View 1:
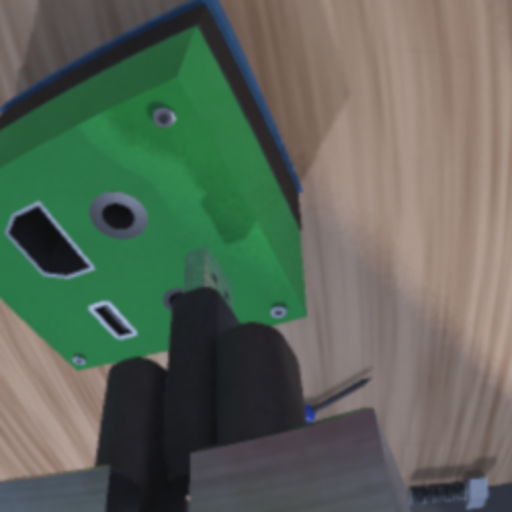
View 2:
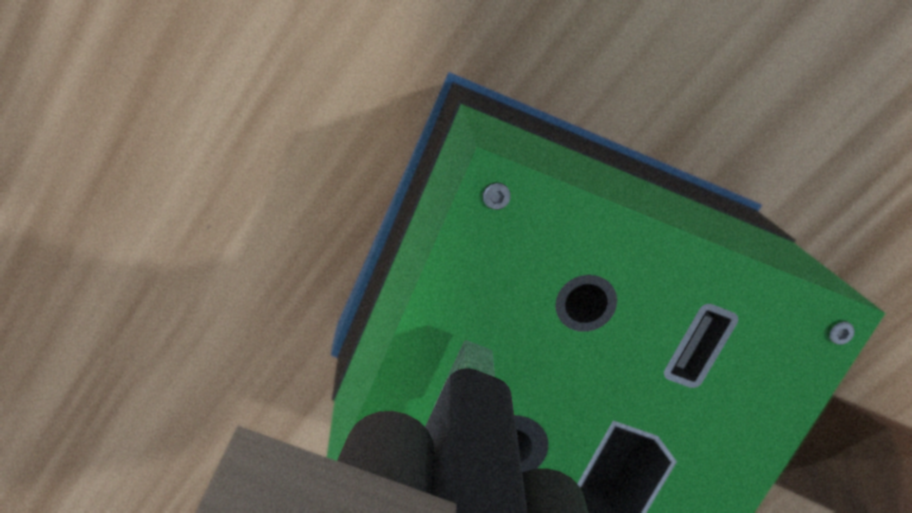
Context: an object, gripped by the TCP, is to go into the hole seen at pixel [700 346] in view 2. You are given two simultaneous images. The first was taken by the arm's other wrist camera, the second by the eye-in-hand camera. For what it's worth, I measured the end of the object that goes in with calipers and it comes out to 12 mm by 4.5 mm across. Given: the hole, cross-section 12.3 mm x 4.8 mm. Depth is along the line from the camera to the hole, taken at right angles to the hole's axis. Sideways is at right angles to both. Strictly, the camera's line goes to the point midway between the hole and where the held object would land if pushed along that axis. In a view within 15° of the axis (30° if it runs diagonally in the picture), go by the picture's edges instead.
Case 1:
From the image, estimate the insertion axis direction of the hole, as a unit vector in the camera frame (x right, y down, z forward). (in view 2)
[-0.06, -0.36, 0.93]
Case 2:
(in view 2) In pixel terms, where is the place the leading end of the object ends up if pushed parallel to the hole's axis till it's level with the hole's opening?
[458, 350]
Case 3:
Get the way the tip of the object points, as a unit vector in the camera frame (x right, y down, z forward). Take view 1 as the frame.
[0.00, -0.69, 0.72]
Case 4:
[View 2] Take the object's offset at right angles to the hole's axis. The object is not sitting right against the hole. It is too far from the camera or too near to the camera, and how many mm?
Too near to the camera, by 16.5 mm.
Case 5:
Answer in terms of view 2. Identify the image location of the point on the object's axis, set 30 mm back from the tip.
[464, 502]
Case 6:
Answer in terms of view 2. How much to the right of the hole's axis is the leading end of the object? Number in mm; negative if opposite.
-35.1
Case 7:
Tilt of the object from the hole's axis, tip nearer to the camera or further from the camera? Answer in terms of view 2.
Further
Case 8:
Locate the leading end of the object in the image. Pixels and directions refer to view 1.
[209, 269]
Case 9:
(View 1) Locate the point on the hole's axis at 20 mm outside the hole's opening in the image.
[96, 386]
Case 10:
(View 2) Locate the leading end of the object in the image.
[462, 378]
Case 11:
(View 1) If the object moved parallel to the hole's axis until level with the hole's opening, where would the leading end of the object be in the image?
[213, 240]
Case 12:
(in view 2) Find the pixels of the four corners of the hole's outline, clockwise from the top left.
[706, 309], [732, 319], [695, 382], [669, 373]
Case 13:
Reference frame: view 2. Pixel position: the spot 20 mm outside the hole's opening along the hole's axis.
[750, 414]
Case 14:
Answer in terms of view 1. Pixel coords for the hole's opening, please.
[113, 321]
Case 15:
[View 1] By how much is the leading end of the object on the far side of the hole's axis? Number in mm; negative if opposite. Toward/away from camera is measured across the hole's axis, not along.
-34.0
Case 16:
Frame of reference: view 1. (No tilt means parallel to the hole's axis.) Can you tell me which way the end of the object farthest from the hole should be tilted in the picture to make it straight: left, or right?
Left
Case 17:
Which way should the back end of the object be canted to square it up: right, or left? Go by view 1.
It should be canted left.
